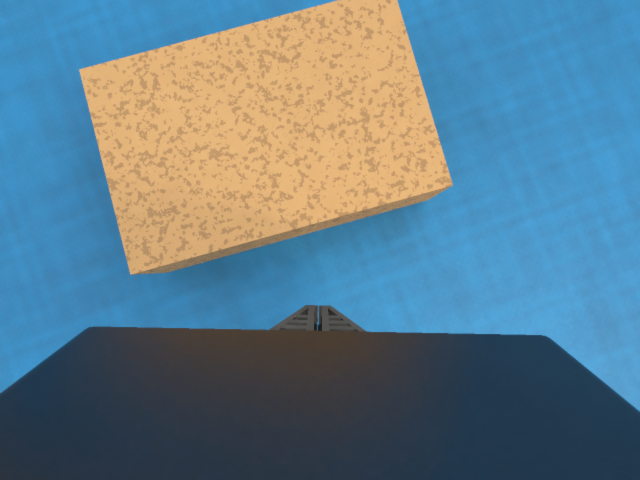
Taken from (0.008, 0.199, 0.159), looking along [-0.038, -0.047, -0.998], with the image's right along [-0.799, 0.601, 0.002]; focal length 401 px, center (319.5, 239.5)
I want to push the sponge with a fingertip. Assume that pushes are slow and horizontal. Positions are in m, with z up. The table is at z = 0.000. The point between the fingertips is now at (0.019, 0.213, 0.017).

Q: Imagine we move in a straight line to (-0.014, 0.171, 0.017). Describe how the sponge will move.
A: It slides, and turns counterclockwise by about 15° (seen from above).

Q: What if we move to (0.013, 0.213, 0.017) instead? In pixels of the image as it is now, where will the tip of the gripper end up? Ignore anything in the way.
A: (332, 304)
